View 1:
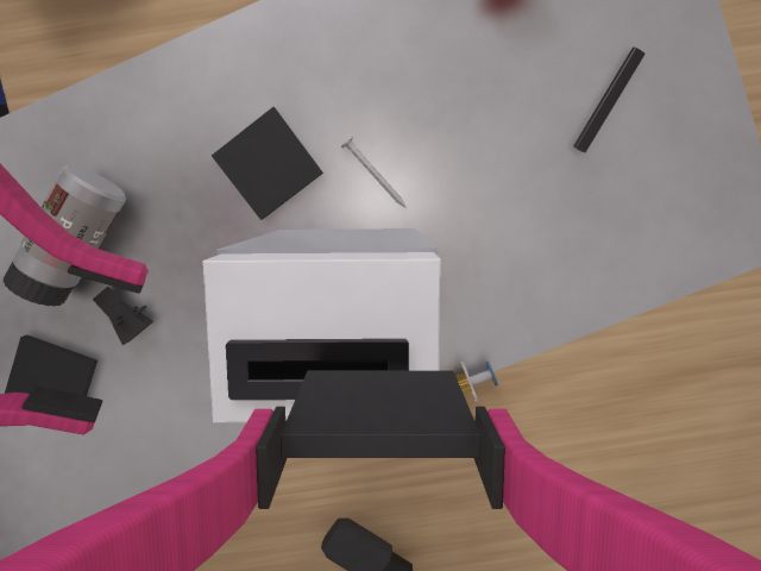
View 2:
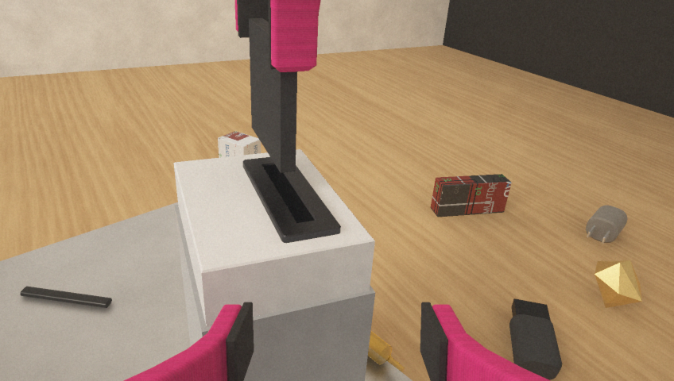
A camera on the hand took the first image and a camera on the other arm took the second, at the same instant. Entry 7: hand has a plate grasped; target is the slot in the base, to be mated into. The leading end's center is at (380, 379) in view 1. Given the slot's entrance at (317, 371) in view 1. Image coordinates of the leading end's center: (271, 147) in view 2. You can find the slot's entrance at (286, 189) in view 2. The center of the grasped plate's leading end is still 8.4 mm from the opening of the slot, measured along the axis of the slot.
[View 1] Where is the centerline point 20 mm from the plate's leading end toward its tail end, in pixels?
(380, 402)

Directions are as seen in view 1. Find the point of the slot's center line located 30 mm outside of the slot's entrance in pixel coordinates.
(305, 405)

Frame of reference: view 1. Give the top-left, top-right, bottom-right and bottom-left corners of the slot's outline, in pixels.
(247, 362), (387, 361), (387, 379), (248, 380)

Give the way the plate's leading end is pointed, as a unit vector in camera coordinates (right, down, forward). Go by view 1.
[0.00, -0.16, 0.99]

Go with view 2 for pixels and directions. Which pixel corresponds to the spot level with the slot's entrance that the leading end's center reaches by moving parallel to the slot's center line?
(271, 166)

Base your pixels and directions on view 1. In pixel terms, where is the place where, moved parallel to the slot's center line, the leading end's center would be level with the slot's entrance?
(380, 370)

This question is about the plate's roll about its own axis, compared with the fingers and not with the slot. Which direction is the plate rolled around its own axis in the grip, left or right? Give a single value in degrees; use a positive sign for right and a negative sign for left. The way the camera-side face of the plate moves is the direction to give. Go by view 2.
0

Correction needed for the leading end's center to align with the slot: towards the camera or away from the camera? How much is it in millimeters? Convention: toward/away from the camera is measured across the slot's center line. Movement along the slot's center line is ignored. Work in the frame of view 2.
20.5 mm towards

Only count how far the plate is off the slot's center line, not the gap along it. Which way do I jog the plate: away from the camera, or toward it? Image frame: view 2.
toward

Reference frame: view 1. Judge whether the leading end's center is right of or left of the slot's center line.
right

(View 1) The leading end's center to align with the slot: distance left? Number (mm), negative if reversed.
20.9
